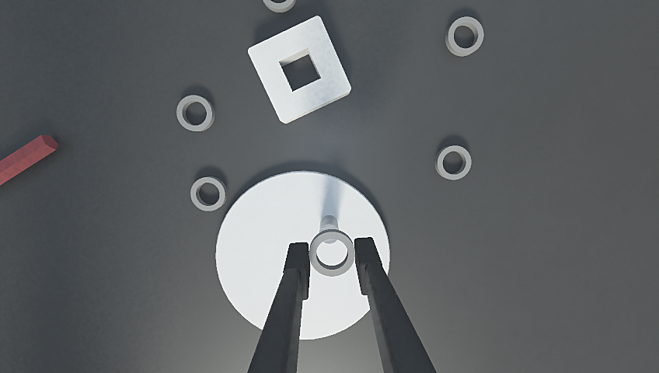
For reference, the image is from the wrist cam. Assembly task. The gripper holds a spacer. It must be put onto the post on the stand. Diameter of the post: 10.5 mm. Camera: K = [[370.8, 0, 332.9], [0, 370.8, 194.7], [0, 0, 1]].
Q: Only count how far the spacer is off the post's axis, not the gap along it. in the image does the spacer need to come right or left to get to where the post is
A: left
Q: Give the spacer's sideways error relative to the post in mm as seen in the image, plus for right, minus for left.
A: +0.8 mm
